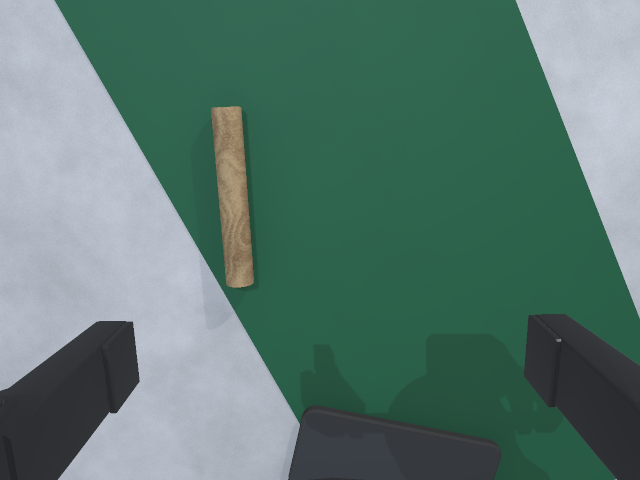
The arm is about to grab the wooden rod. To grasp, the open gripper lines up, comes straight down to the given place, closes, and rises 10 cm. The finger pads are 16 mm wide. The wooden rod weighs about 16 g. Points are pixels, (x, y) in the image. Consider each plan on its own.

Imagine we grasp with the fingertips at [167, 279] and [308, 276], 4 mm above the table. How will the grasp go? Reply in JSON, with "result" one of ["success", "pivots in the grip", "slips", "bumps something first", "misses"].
{"result": "success"}

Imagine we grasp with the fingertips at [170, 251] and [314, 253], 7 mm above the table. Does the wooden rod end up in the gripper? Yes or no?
Yes

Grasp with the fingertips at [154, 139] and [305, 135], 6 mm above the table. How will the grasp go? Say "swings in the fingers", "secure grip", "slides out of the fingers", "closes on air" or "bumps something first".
secure grip

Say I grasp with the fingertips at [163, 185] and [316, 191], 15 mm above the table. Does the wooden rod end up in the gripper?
No.

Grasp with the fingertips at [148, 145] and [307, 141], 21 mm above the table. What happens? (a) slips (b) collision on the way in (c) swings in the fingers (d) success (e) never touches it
e

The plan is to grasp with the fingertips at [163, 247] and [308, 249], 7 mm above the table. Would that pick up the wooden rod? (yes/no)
yes

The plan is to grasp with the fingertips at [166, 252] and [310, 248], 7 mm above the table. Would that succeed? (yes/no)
yes

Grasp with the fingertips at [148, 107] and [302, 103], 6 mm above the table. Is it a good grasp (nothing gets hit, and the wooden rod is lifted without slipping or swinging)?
Yes.
